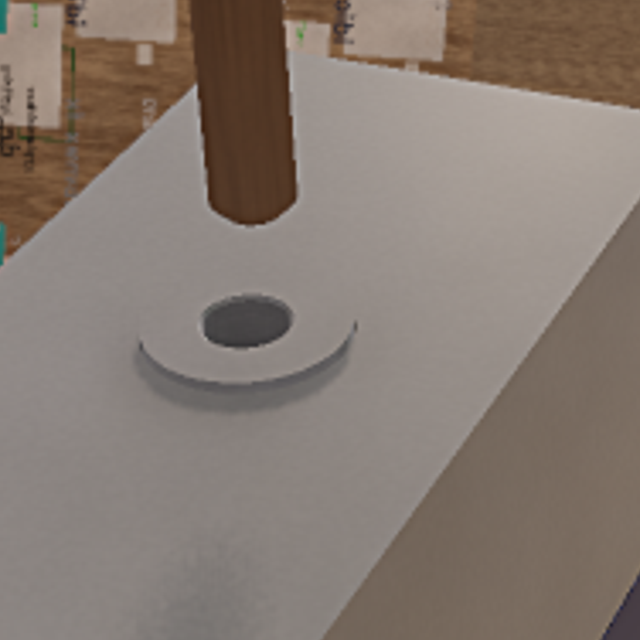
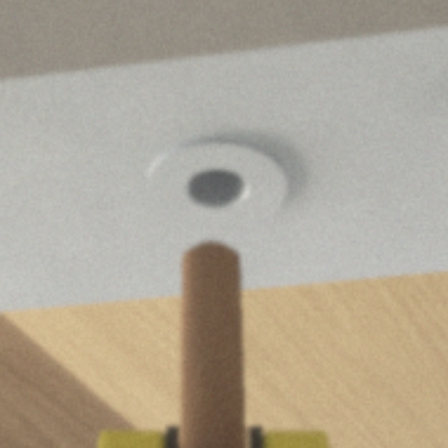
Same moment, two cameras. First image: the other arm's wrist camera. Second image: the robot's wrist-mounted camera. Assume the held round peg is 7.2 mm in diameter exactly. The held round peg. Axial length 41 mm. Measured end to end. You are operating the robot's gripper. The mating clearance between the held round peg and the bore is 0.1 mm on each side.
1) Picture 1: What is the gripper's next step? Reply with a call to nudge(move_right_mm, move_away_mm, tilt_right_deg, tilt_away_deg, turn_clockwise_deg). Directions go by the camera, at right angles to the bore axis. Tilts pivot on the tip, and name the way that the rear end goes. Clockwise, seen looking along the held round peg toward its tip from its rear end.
nudge(-1.5, 0.1, 0, 0, 0)
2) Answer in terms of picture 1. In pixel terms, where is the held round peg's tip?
(254, 210)
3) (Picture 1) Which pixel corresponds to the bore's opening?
(246, 321)
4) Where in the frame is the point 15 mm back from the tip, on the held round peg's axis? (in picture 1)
(239, 43)
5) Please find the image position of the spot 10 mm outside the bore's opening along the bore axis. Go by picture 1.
(236, 218)
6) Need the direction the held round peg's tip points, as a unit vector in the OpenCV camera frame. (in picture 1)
[0.08, 0.82, 0.56]
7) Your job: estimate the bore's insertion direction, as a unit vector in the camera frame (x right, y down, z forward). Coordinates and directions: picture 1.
[0.08, 0.83, 0.56]
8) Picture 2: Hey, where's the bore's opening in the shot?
(217, 189)
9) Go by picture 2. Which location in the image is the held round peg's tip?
(210, 252)
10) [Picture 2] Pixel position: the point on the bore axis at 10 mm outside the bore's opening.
(217, 253)
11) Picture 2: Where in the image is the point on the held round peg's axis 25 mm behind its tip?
(213, 439)
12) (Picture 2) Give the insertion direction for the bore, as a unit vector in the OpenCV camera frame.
[0.00, -0.82, 0.57]
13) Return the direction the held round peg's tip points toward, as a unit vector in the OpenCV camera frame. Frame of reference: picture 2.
[-0.01, -0.82, 0.57]
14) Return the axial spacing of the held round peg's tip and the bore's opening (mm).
10.7 mm
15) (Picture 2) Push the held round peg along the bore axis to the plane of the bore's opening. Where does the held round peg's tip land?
(210, 183)
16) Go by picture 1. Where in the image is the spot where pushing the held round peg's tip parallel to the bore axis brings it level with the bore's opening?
(263, 320)
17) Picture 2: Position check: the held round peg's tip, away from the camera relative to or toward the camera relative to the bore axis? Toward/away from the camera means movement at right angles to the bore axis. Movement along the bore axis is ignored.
Toward
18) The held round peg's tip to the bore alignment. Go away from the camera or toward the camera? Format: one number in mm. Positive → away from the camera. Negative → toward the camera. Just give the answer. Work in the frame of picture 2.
1.2
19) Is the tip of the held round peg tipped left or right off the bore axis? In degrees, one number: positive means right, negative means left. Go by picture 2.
0
